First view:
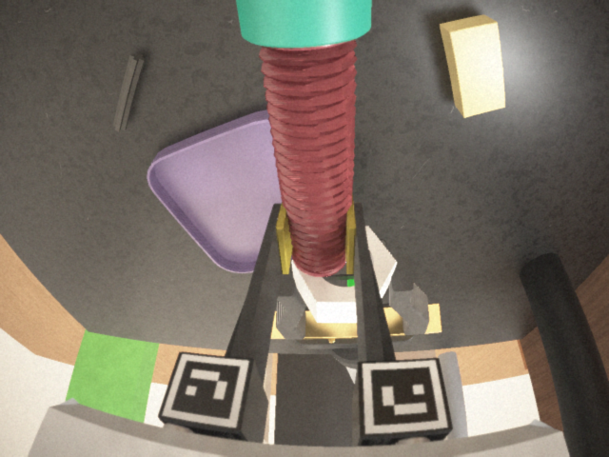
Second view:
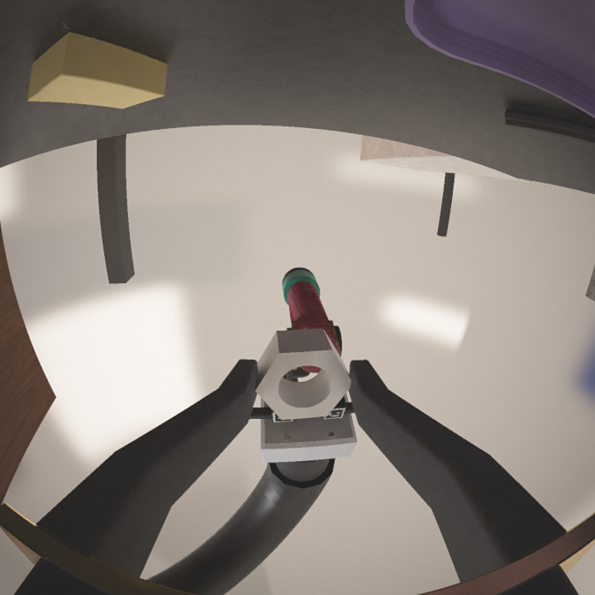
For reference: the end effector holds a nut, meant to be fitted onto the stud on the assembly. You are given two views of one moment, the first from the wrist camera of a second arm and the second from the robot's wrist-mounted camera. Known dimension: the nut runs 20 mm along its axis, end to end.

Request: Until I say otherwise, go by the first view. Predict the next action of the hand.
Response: Move the nut 10 mm left and 2 mm to the far side. Then push it straight on.
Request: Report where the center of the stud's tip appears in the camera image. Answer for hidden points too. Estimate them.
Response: (320, 253)
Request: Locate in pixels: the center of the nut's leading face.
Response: (344, 261)
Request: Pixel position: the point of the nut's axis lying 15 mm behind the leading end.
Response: (342, 279)
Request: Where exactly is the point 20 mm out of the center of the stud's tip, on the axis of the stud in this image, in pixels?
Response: (321, 278)
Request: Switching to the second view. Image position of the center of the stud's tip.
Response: (318, 356)
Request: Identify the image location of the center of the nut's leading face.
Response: (299, 362)
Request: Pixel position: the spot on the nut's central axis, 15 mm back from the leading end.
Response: (303, 380)
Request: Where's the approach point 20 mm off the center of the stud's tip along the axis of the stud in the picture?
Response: (325, 379)
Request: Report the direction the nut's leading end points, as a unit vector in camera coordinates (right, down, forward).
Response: [-0.12, -0.35, 0.93]
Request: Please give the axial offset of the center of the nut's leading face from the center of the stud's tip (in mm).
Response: 3
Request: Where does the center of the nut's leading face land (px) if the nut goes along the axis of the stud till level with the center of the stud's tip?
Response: (299, 359)
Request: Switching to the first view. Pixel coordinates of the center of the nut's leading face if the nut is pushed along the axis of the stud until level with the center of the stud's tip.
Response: (344, 257)
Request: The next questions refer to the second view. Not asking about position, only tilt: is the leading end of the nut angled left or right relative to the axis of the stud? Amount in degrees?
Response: 2° left
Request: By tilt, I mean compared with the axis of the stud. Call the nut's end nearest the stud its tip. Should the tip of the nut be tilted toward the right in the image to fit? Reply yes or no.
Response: yes
